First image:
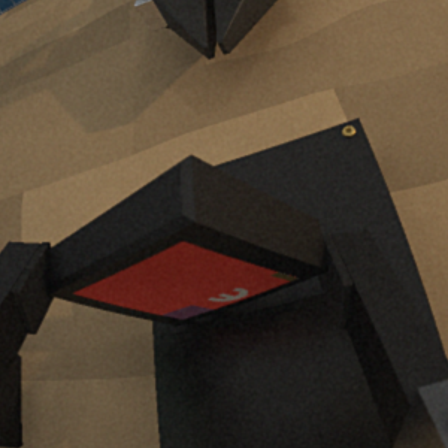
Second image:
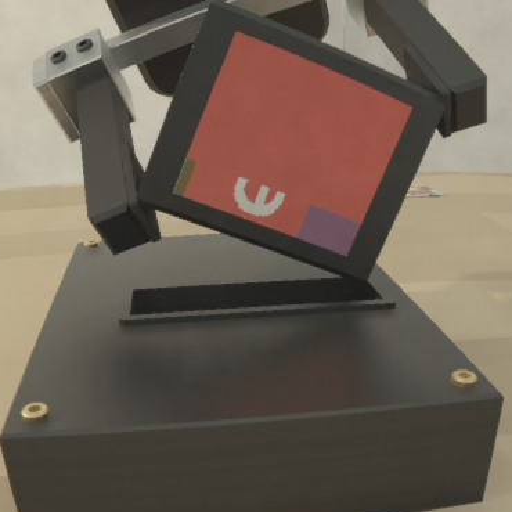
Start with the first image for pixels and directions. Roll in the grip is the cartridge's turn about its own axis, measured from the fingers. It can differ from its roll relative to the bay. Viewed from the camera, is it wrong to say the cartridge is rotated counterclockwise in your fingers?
No
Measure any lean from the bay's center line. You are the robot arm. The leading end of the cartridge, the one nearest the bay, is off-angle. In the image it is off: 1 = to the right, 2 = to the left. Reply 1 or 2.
1
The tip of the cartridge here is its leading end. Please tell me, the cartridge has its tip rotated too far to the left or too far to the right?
Too far to the right.
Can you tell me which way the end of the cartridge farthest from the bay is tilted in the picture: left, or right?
Left
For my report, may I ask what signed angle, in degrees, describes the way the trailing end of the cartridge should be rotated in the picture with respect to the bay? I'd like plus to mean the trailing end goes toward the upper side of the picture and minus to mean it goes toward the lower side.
+3°
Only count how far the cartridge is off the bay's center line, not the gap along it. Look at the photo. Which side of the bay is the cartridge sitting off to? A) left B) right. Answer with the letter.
B
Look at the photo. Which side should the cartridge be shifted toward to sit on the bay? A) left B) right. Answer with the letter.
A
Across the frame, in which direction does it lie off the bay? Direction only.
right
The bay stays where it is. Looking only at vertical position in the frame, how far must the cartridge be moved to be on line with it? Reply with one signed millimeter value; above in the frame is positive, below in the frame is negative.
+2.5 mm
